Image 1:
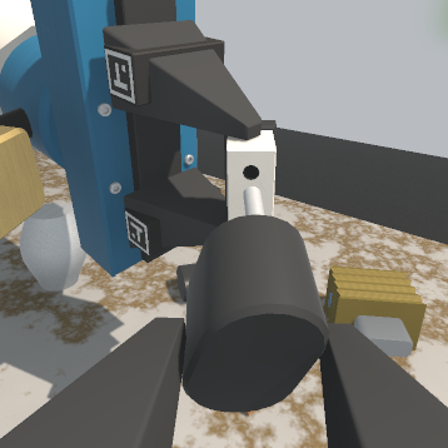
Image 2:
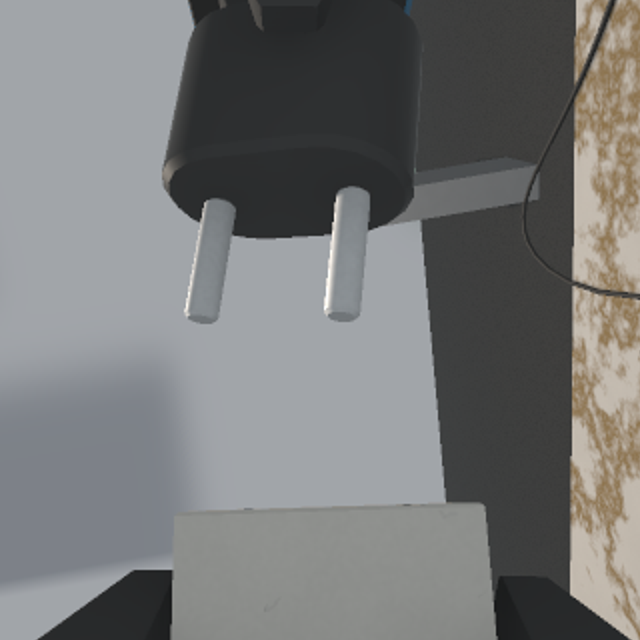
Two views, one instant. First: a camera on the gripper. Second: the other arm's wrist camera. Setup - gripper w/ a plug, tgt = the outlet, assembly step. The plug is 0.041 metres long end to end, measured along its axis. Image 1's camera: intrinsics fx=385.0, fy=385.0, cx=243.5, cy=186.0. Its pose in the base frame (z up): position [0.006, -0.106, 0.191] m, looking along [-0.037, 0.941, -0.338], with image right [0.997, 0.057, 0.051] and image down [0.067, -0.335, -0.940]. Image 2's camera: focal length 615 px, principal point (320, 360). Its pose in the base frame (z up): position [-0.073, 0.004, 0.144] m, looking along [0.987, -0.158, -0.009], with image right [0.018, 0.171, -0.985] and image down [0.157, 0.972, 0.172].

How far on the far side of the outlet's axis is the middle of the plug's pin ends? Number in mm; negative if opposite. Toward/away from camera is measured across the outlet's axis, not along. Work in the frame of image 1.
-7
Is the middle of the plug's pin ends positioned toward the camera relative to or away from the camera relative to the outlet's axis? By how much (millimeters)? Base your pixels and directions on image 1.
toward, 7 mm
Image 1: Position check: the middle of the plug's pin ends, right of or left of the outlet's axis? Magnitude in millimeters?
left, 3 mm
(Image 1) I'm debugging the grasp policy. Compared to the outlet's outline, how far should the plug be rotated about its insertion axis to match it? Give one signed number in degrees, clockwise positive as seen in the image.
-19°
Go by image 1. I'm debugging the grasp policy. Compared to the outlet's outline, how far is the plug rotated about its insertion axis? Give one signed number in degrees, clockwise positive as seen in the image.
19°
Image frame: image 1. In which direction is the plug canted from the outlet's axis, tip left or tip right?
left
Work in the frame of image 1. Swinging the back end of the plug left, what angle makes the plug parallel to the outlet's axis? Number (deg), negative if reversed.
+3
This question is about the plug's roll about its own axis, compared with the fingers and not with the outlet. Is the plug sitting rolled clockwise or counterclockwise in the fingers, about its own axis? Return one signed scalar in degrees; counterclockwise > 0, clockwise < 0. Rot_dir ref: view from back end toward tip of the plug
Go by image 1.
-19
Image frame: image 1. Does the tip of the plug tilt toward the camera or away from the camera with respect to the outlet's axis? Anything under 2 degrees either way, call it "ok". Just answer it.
toward
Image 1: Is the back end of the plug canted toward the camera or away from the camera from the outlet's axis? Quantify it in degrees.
away, 8 degrees
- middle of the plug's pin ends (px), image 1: (239, 220)
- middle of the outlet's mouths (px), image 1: (250, 199)
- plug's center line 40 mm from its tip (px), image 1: (253, 366)
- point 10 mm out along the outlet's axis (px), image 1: (251, 215)
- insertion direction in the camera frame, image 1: [-0.01, -0.47, 0.88]
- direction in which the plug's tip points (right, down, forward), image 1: [-0.07, -0.58, 0.81]
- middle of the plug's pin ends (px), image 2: (268, 318)
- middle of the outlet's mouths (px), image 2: (328, 506)
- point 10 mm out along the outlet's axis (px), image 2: (325, 425)
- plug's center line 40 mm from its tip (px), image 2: (303, 58)
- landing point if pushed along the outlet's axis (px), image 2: (270, 508)
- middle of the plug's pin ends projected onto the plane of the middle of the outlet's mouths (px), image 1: (239, 180)
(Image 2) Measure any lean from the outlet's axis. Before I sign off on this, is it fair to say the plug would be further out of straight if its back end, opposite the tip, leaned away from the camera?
Yes
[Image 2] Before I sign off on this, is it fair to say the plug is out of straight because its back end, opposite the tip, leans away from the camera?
Yes
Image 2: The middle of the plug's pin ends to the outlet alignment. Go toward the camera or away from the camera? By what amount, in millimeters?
away, 3 mm
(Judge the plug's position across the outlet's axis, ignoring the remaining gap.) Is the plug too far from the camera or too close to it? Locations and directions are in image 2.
Too close to the camera, by 3 mm.
